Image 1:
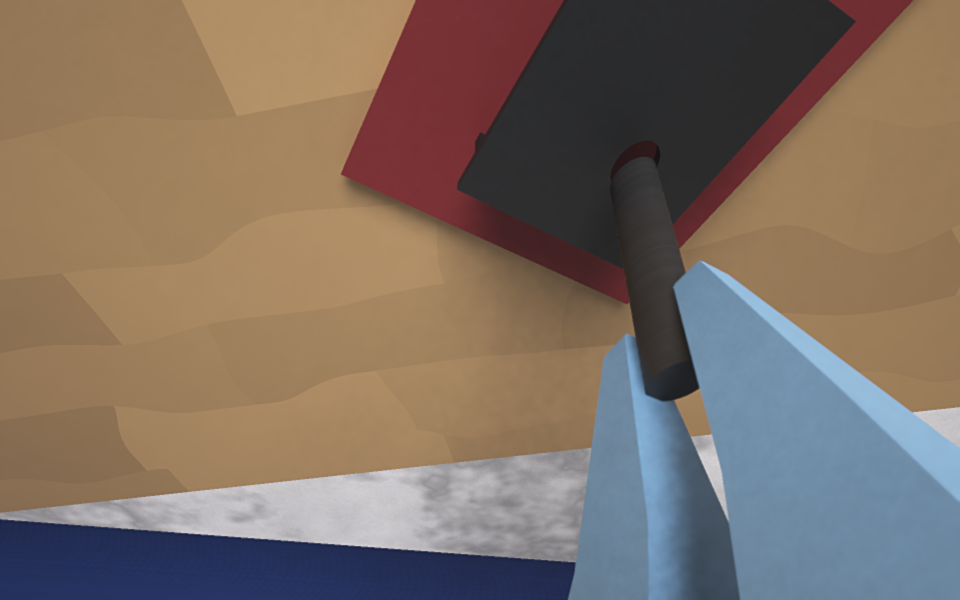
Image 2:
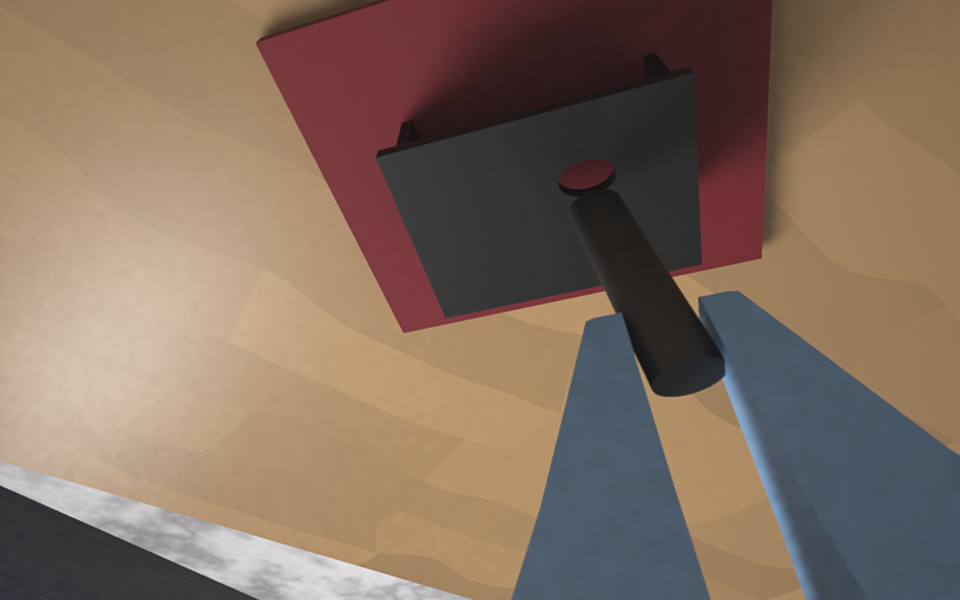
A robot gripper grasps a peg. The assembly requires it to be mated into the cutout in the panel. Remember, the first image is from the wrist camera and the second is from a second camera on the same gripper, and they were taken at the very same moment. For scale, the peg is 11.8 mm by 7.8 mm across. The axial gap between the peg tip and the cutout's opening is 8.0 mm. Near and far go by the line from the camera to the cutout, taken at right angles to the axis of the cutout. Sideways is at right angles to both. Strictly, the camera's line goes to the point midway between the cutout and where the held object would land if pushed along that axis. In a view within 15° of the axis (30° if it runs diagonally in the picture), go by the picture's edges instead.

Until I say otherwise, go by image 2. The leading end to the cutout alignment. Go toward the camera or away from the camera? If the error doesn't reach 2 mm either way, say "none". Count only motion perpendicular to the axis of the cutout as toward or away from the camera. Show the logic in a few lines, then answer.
Image 2: leading end at x=594, y=205, cutout at x=587, y=178
Image 1: leading end at x=632, y=179, cutout at x=634, y=166
Let g be the gap along the axis, d the offset away from image 2's camera, and s the offset to the right in image 2
s ≈ -0.2 mm
In image 2 it looks 6.3 mm out along the axis: 0.5 g + 0.86 d = 6.3
In image 1 it looks 2.1 mm out along the axis: 0.51 g - 0.69 d + 0.51 s = 2.1
Solving: g = 8.0 mm, d = 2.7 mm
=> Toward

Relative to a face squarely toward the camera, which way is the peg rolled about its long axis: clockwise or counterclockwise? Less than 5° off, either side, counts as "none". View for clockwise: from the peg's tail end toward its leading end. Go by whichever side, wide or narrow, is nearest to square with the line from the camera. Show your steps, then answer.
Across its leading end, its midline runs from x=569, y=213 to x=620, y=198
Square to the camera, that would run from x=571, y=219 to x=618, y=192
So it's rolled about 15° clockwise
=> Clockwise

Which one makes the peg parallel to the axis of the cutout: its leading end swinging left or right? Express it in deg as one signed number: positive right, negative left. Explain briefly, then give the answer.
Leading end at x=594, y=205
50 mm back along its center line: x=682, y=365
If it were straight, that would be at x=643, y=374
The difference has a component of 40.6 px right
At about 6.72 px/mm, that's 40.6 / 6.72 = 6.0 mm
Its tail end leans asin(6.0 / 50) = 7° that way, so its leading end points left
=> +7
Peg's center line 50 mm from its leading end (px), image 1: x=674, y=367
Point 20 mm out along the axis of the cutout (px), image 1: x=655, y=213
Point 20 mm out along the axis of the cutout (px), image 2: x=601, y=226
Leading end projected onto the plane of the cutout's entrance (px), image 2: x=589, y=188
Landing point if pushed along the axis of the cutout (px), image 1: x=625, y=161
